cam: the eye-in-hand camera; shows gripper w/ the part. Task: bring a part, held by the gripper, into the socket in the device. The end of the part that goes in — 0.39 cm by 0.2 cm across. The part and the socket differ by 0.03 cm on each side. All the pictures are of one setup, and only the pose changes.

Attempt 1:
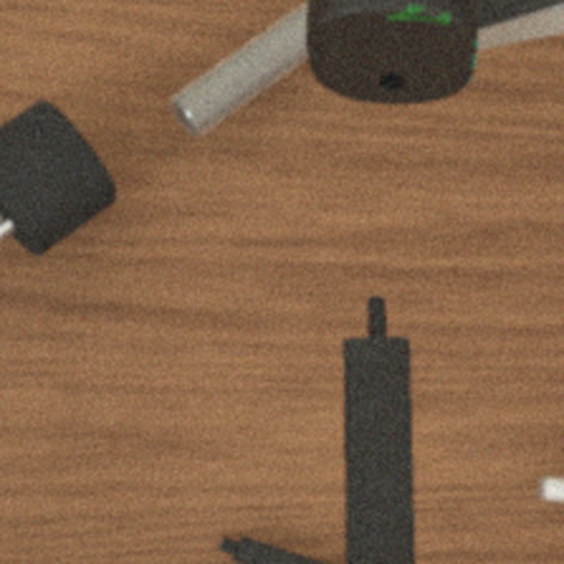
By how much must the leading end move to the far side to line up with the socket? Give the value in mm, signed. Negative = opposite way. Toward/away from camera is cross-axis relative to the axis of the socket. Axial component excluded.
0.2
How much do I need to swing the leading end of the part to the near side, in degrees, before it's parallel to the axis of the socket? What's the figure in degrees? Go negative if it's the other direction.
1
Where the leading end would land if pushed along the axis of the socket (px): (382, 81)

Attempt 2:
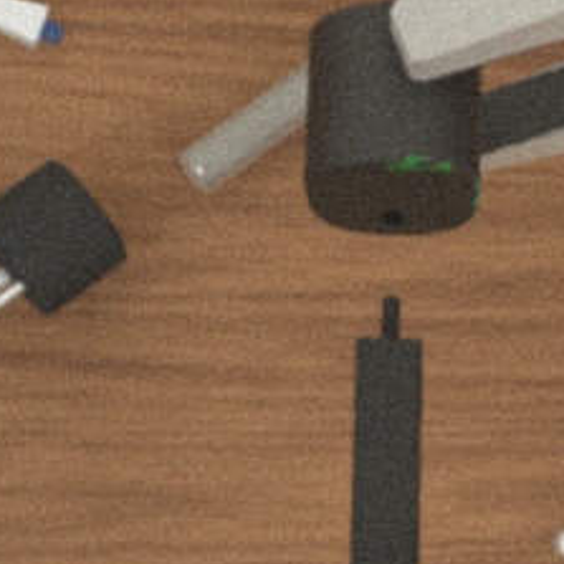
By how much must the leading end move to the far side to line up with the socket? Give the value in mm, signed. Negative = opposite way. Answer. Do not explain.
0.0
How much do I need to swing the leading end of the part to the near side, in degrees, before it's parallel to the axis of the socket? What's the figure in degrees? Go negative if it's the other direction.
0
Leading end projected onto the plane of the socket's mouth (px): (392, 218)

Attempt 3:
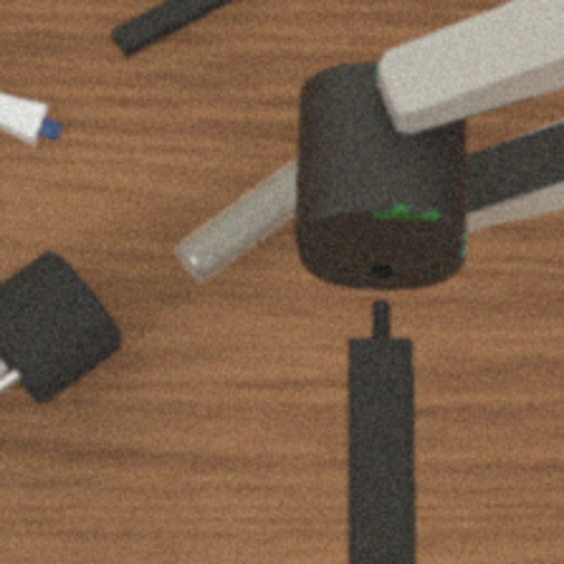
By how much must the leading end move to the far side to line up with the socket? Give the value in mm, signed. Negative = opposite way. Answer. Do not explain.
1.1
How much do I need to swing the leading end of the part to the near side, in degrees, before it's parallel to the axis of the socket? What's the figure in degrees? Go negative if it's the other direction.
0
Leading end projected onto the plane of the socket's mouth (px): (381, 268)
